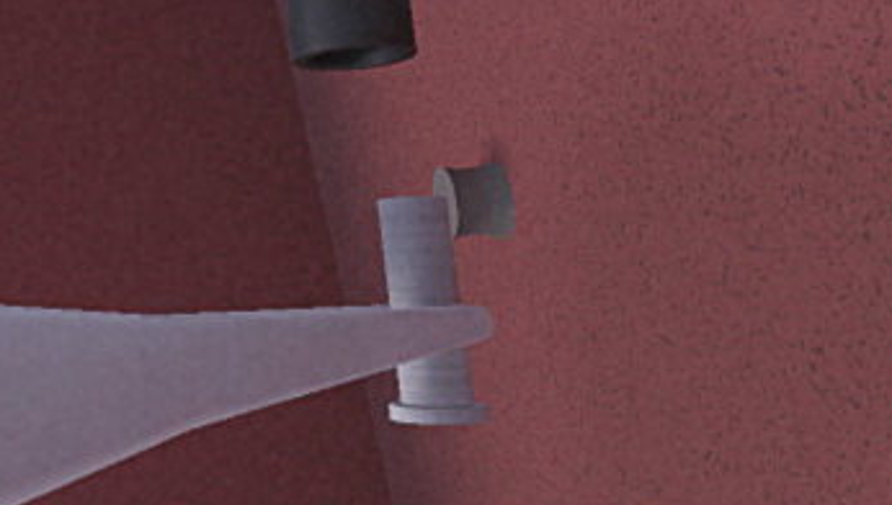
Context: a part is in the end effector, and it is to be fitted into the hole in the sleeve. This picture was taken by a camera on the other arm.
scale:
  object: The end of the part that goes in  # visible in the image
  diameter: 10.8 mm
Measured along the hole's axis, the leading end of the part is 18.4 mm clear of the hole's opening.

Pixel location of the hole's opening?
(353, 58)

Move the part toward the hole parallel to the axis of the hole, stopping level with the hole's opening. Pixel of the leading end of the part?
(397, 88)

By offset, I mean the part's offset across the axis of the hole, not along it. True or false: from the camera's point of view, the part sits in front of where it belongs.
False

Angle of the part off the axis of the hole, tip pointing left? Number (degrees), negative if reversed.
0

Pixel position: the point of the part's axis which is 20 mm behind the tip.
(428, 328)

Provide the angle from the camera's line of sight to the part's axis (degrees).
86

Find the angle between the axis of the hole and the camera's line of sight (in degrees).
78

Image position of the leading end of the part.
(411, 199)

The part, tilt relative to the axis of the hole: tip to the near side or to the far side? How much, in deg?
0°

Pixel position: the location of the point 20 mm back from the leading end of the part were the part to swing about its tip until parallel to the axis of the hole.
(428, 328)

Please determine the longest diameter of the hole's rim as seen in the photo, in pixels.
94

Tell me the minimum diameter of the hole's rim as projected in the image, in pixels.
18

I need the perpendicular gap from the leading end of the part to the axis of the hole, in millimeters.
29
